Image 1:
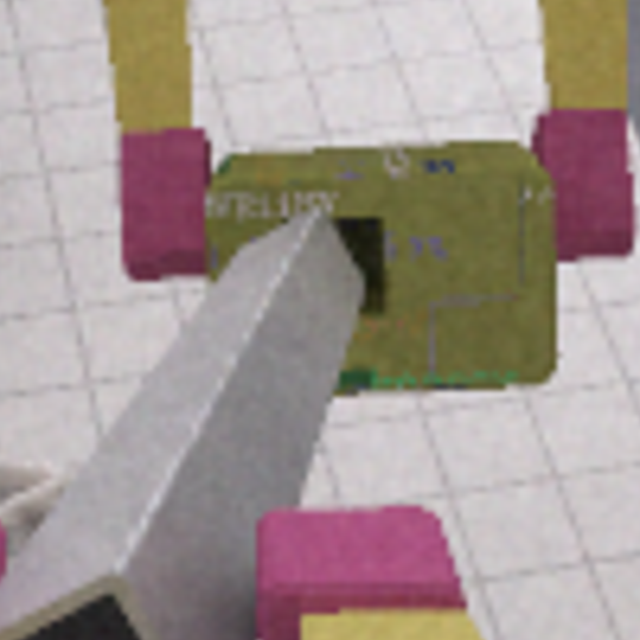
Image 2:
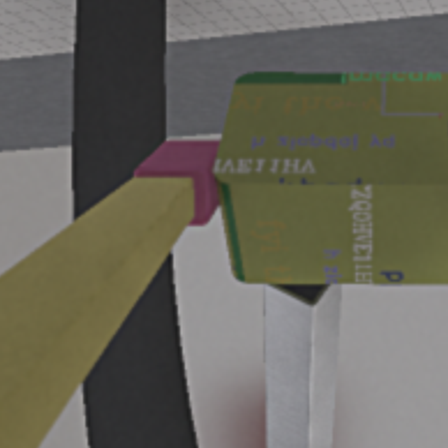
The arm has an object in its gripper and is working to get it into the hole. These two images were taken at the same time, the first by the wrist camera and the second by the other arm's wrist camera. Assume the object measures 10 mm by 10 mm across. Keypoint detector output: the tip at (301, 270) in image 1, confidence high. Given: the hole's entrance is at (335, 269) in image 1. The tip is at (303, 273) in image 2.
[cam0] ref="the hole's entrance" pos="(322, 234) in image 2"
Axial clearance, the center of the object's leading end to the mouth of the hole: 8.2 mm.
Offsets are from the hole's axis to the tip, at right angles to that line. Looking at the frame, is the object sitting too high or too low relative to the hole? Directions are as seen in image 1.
Too high
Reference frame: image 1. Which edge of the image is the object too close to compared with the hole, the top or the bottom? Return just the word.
top
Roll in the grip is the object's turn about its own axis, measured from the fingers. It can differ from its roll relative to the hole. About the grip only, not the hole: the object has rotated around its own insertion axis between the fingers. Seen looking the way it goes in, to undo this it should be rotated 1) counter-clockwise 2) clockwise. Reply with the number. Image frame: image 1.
2
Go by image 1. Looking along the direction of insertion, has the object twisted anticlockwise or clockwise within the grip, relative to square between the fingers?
anticlockwise
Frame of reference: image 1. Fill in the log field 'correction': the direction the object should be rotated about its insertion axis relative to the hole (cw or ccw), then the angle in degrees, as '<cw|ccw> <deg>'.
cw 27
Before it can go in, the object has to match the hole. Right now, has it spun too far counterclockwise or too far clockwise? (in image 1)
counterclockwise
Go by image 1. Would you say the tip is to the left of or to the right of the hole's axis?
Left
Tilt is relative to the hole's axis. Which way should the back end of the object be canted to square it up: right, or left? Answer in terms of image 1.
It should be canted right.
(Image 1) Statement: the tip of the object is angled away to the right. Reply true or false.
true
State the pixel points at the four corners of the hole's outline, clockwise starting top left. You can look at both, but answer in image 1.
(282, 221), (383, 216), (387, 316), (287, 321)
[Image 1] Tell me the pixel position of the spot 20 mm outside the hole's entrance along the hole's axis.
(337, 300)
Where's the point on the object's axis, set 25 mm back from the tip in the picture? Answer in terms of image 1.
(281, 311)
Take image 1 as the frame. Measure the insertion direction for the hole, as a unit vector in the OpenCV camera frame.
[0.04, -0.15, 0.99]
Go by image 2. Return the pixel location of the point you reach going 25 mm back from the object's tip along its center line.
(301, 360)
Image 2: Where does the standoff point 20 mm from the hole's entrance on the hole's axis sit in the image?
(328, 310)
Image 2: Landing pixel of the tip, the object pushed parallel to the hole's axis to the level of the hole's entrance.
(300, 240)
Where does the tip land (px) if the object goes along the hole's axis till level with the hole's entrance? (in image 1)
(301, 258)
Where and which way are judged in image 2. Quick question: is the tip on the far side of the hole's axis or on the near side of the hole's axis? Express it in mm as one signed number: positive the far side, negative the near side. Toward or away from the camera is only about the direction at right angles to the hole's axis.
-1
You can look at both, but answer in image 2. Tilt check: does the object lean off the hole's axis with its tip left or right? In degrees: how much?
4° right
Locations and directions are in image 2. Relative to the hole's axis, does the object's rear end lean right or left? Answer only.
Left
